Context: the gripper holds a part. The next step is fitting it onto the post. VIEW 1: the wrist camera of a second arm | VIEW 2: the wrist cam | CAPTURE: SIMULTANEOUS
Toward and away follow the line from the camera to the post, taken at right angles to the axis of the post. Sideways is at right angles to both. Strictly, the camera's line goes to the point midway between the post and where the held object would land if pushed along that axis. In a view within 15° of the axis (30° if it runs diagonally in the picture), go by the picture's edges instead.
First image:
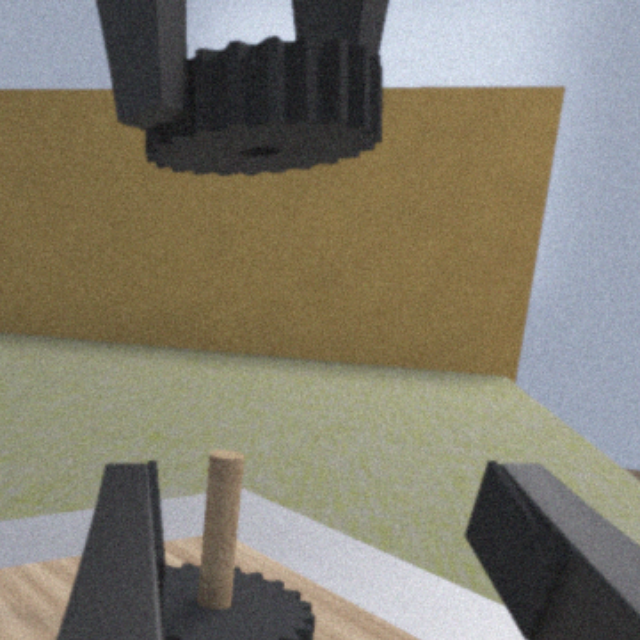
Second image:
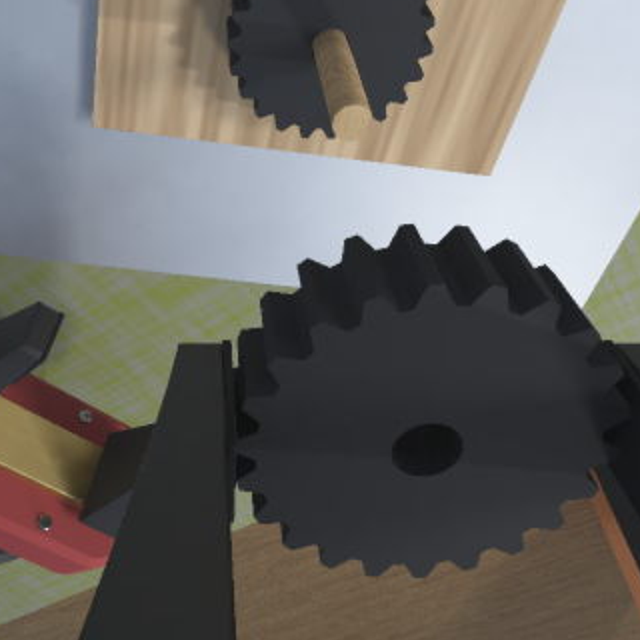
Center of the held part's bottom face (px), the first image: [260, 152]
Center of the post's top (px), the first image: [227, 454]
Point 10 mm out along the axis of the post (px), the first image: [230, 416]
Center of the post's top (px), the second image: [352, 123]
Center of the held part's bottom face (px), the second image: [402, 378]
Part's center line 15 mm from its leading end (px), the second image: [425, 445]
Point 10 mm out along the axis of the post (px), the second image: [359, 146]
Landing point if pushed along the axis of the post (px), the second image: [340, 140]
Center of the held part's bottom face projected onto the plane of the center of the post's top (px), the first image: [233, 459]

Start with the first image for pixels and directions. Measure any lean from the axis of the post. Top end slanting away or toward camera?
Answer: away

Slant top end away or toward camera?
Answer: toward

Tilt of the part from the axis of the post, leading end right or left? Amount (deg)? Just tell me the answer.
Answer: Right, 5.8°

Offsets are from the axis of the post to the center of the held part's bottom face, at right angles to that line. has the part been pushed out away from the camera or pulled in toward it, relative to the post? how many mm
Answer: pulled in toward the camera, 4.5 mm

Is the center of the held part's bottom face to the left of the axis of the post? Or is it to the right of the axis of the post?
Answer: Right

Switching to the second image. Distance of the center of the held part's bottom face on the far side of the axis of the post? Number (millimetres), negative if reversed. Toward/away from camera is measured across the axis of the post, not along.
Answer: 3.3

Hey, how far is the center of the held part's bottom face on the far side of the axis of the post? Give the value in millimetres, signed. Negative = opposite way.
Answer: 3.3
